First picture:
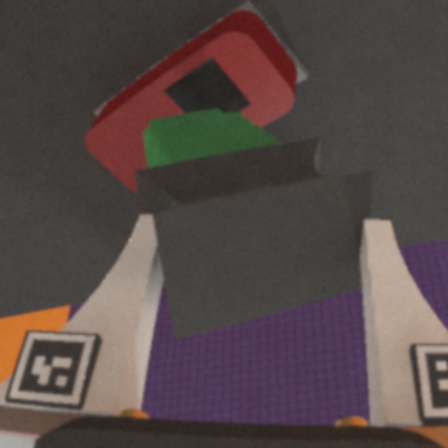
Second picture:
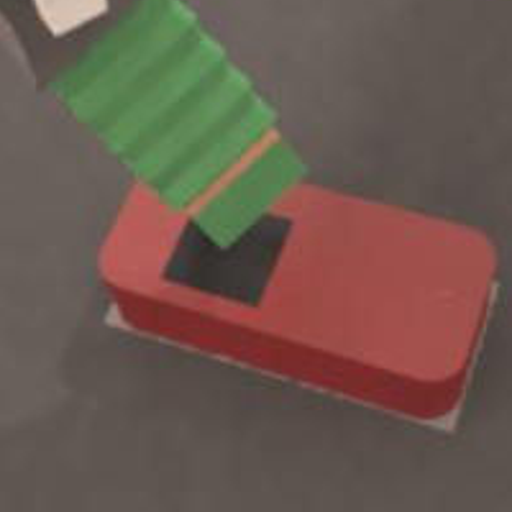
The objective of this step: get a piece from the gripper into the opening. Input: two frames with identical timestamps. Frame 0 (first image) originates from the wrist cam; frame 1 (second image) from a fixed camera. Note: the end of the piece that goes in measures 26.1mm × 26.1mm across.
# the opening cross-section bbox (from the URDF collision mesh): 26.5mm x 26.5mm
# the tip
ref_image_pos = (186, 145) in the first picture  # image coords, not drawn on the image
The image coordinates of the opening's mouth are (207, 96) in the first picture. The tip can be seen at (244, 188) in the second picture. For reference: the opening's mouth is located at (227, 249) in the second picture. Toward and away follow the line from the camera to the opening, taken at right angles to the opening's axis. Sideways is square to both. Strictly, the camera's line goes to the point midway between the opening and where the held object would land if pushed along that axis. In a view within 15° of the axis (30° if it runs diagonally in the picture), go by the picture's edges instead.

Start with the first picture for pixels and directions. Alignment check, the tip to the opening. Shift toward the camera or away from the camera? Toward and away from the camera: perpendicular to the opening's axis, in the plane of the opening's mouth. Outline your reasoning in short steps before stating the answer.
The first picture: tip at (186, 145), opening at (207, 96)
The second picture: tip at (244, 188), opening at (227, 249)
Let g be the gap along the axis, d the offset away from the first picture's camera, and s the offset to the right in the first picture
s ≈ -1.0 mm
In the first picture it looks 20.2 mm out along the axis: 0.53 g + 0.85 d = 20.2
In the second picture it looks 6.9 mm across the axis (right is positive): 1.0 d = 6.9
Solving: g = 27.0 mm, d = 6.9 mm
Answer: toward

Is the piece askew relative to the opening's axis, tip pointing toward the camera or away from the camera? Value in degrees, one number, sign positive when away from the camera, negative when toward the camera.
26

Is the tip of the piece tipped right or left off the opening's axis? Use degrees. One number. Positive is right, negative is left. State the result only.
-17

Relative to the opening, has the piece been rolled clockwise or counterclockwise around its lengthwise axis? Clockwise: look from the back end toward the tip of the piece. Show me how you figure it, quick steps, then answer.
Across its tip, its midline runs from (154, 152) to (217, 140)
Matched to the opening, that would run from (162, 168) to (210, 123)
So it's rolled about 35° clockwise
Answer: clockwise

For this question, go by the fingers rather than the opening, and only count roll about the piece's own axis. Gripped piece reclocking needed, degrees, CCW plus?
-3°

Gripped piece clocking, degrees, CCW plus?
+3°

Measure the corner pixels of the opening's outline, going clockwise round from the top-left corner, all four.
(163, 90), (212, 56), (252, 104), (203, 133)

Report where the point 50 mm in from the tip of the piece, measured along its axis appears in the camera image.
(222, 191)

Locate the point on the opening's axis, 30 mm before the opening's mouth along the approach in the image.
(192, 136)

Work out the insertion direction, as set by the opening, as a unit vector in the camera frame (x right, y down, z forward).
[0.02, -0.77, 0.64]

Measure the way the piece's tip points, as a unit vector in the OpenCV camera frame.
[-0.43, -0.50, 0.75]

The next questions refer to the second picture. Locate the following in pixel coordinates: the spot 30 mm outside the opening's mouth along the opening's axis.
(213, 184)

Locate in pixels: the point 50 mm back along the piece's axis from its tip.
(110, 40)

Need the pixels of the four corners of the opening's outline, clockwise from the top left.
(199, 193), (295, 220), (257, 308), (159, 278)

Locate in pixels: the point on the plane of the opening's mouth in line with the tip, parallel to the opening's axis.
(255, 246)

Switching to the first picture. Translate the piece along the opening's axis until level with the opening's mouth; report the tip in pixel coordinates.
(199, 109)

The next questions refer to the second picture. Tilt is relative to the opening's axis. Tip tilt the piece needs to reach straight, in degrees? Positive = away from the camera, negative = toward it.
+18°

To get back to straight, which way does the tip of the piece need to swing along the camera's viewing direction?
Away from the camera

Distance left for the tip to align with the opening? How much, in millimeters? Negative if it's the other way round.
6.9

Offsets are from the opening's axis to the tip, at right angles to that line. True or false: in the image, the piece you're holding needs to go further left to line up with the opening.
True

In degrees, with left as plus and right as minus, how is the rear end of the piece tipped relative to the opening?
+25°

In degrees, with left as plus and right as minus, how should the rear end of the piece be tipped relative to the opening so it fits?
-25°
